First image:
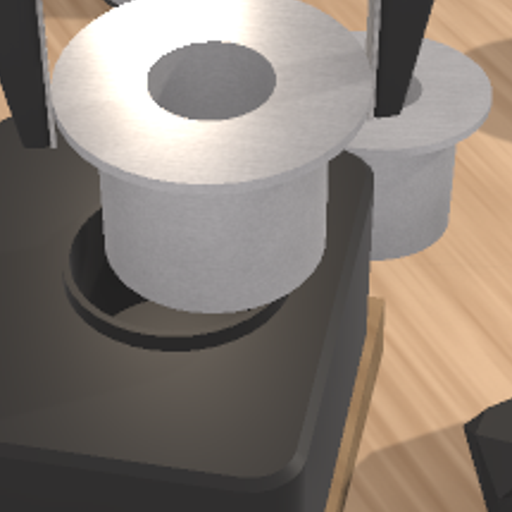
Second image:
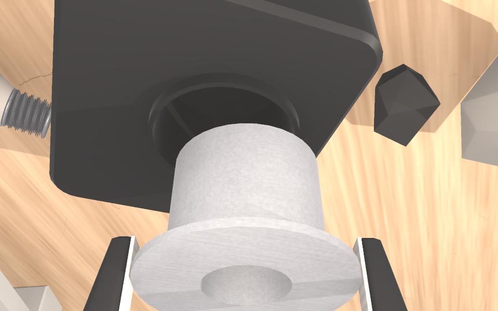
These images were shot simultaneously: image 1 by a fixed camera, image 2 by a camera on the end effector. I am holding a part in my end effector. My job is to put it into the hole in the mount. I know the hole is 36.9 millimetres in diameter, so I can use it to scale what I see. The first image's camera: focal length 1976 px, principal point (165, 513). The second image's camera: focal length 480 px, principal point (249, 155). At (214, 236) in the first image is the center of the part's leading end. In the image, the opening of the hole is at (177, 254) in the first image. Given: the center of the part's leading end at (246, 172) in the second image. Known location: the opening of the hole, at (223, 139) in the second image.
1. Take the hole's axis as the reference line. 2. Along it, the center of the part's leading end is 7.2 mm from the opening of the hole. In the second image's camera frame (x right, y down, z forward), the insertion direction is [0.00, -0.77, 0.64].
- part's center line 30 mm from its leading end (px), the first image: (211, 87)
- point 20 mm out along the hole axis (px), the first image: (173, 161)
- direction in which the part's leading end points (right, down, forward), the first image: [0.04, 0.66, 0.75]
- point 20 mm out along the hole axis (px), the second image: (220, 203)
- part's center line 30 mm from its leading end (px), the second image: (246, 280)
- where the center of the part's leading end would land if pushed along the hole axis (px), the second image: (246, 151)
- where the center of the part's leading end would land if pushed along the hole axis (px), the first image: (215, 269)

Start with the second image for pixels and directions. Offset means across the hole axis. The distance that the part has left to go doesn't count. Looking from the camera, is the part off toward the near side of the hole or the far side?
Far side

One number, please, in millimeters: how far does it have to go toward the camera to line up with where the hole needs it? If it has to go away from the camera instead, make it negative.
+4.3 mm
